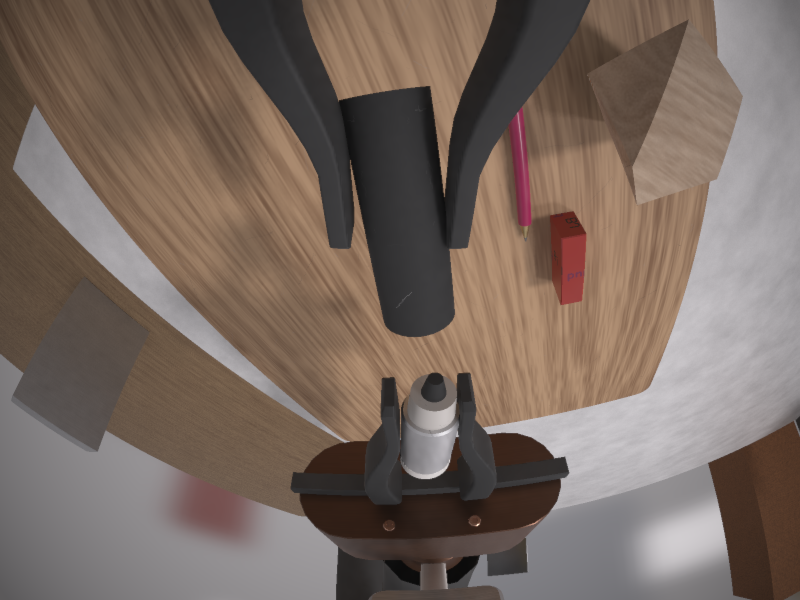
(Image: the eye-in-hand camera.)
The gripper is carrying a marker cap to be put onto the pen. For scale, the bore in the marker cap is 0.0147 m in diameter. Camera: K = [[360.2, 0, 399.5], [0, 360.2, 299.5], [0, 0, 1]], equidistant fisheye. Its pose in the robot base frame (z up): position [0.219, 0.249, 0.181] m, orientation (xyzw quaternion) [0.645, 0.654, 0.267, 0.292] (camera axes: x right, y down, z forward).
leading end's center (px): x=419, y=315
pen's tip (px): x=435, y=378
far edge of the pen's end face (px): x=435, y=372
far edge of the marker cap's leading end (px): x=422, y=296
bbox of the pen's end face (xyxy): [427, 372, 443, 385]
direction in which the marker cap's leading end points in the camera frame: [0.15, 0.84, 0.53]
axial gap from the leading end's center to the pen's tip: 13.1 mm
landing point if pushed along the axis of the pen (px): x=417, y=352
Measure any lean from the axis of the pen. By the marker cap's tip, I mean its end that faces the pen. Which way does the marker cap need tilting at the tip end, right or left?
Left
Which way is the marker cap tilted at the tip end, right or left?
Right
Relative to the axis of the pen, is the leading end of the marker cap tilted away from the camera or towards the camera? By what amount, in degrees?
6° towards
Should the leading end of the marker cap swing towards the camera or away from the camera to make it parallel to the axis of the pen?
away
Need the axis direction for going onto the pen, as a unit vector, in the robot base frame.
[0.99, 0.00, 0.12]
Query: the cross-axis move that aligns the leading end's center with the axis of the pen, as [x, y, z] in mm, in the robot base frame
[-1.0, 4.5, 8.5]
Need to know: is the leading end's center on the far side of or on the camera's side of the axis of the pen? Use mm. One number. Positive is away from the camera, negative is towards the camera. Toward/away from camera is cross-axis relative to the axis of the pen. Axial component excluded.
8.2
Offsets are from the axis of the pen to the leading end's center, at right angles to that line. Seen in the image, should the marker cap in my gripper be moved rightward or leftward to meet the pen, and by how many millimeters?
Rightward, 5.2 mm
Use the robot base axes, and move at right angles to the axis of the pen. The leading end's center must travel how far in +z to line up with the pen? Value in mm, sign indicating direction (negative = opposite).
8.5
